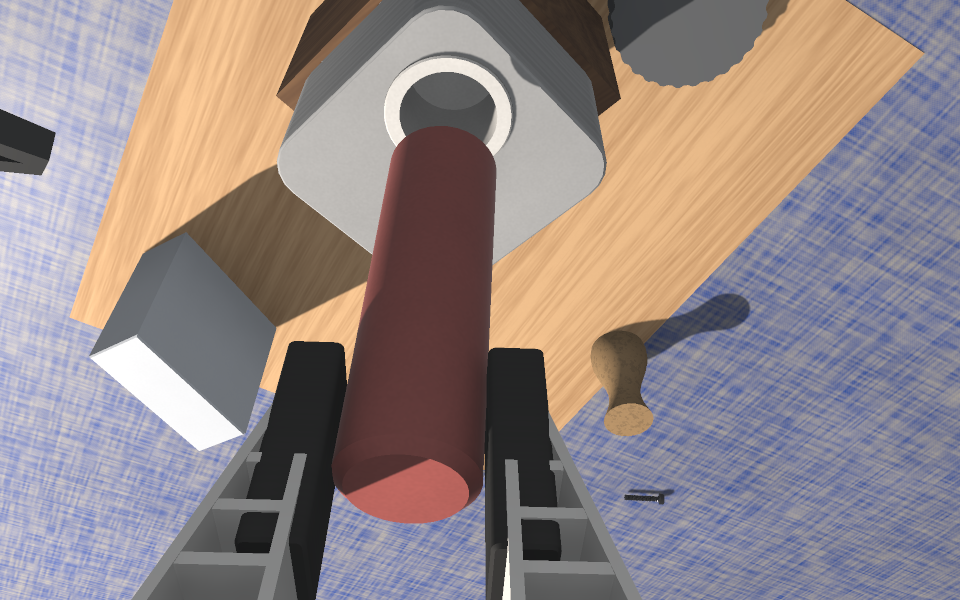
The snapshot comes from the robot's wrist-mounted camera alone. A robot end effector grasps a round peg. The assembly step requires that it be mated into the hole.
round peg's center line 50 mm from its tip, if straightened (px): (429, 321)
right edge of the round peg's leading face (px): (487, 170)
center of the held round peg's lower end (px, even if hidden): (444, 165)
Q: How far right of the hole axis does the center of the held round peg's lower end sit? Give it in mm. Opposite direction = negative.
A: 0.0
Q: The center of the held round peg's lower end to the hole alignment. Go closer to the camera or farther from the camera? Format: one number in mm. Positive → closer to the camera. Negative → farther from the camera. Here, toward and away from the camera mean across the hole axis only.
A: 0.0
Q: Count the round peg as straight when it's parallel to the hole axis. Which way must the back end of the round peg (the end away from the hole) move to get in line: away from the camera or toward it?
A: Toward it
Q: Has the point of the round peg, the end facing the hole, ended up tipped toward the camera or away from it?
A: Toward the camera
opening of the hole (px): (448, 117)
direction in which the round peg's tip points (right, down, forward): [0.04, -0.71, 0.70]
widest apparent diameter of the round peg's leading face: 87 px
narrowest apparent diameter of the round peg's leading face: 71 px
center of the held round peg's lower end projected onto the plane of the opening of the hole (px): (448, 117)
